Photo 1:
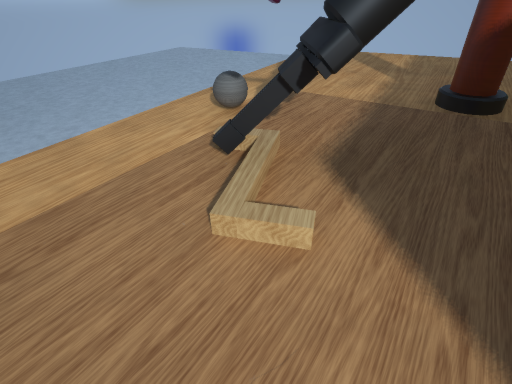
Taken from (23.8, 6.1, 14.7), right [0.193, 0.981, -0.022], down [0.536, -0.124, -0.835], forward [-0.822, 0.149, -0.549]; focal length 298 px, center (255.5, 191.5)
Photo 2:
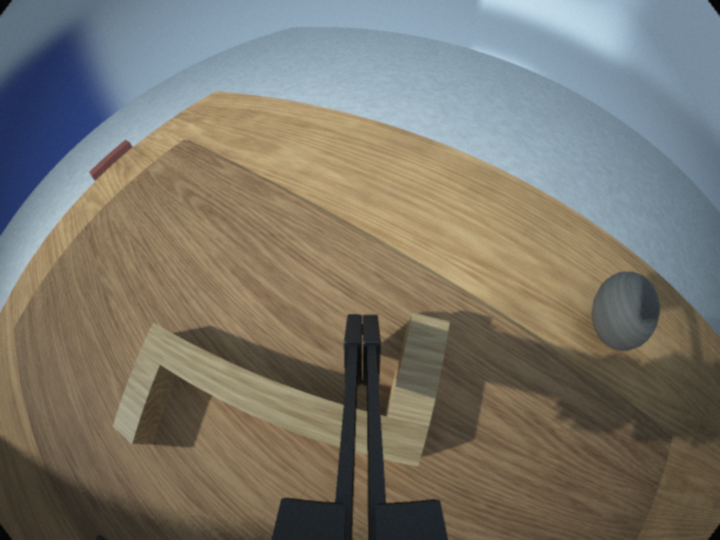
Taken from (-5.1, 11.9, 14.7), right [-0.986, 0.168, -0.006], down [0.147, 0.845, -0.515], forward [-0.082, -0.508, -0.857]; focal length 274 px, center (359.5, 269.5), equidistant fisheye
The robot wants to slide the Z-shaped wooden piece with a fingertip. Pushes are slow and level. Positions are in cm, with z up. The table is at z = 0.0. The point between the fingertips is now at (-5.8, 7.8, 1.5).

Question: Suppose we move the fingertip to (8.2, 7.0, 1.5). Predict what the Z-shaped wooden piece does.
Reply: It slides, and turns counterclockwise by about 10° (seen from above).

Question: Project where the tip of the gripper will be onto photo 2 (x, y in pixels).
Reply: (138, 344)

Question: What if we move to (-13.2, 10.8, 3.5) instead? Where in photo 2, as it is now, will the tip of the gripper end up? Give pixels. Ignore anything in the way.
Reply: (528, 348)

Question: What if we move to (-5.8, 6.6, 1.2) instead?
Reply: (358, 315)

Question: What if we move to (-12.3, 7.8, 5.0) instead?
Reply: (506, 280)
